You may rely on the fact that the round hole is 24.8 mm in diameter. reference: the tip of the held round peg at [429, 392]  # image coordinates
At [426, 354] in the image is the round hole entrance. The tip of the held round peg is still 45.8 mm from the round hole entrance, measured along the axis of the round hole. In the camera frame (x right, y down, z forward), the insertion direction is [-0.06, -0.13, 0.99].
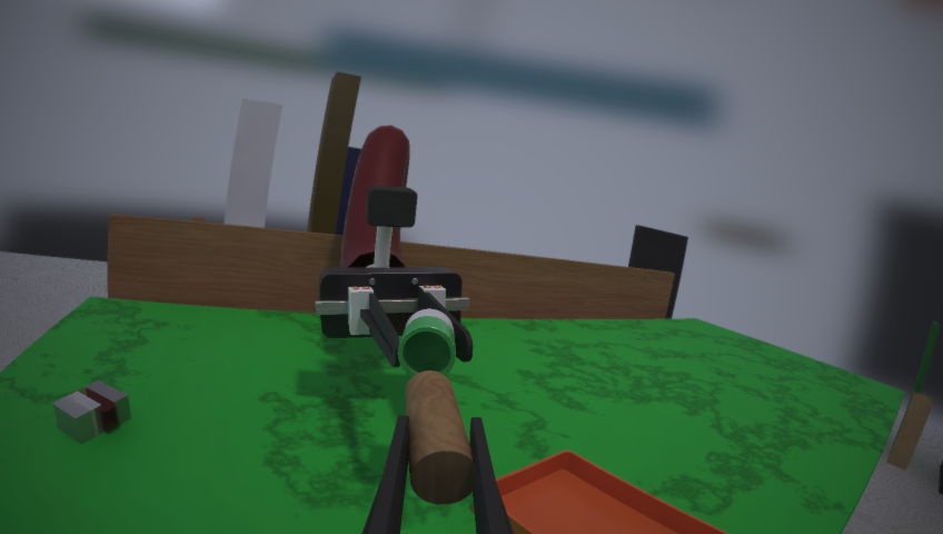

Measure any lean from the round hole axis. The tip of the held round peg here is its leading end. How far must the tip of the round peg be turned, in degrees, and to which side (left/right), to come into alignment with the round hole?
6 degrees, right
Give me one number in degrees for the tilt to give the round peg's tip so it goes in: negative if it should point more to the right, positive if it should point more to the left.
-6°
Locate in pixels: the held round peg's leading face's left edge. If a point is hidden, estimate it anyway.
[405, 390]
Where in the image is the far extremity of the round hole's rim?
[424, 376]
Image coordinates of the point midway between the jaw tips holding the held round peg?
[439, 430]
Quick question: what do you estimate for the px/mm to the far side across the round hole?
1.8
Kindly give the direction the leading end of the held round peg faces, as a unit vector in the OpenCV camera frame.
[-0.16, -0.14, 0.98]
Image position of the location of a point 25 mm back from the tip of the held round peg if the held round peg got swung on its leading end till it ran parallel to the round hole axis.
[426, 420]
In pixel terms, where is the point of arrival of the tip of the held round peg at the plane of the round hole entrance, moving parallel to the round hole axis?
[432, 356]
